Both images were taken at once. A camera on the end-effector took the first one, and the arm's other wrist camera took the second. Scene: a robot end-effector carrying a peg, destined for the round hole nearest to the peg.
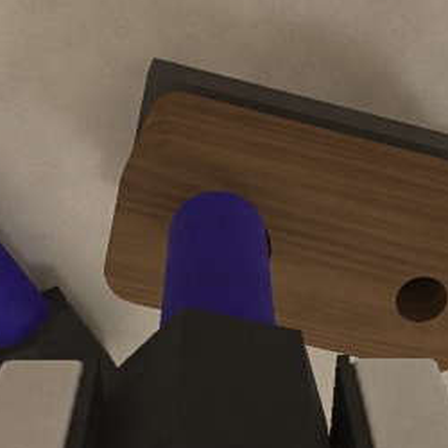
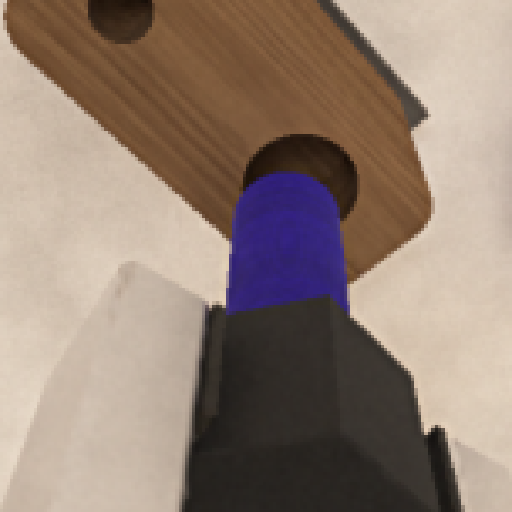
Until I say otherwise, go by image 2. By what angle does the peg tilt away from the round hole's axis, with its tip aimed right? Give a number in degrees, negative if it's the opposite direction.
1

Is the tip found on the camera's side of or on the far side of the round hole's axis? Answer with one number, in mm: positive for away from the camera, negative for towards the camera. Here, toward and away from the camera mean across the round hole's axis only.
4.3

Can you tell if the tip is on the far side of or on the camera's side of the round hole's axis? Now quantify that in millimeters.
Far side, 4.3 mm

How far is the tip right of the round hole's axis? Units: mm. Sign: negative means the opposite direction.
-3.1

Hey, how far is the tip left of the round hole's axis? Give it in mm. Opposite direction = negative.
3.1

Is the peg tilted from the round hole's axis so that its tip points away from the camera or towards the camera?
Away
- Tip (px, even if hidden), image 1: [217, 232]
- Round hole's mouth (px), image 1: [219, 249]
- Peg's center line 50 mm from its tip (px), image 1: [217, 367]
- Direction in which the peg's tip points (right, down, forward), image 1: [0.01, -0.57, 0.82]
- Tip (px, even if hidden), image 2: [286, 217]
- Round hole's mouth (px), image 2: [300, 188]
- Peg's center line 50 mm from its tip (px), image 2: [287, 361]
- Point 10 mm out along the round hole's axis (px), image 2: [302, 213]
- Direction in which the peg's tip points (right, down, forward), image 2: [0.01, -0.57, 0.82]
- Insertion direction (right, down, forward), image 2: [-0.02, -0.63, 0.78]
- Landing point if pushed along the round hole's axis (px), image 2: [285, 209]
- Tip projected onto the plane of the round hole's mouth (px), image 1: [218, 226]

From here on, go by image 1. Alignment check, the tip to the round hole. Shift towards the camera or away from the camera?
Away

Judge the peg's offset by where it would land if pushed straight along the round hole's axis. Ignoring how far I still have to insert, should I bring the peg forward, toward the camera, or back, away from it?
I should bring it back.

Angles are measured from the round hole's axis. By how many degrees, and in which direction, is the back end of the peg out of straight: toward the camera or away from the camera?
2°, away from the camera
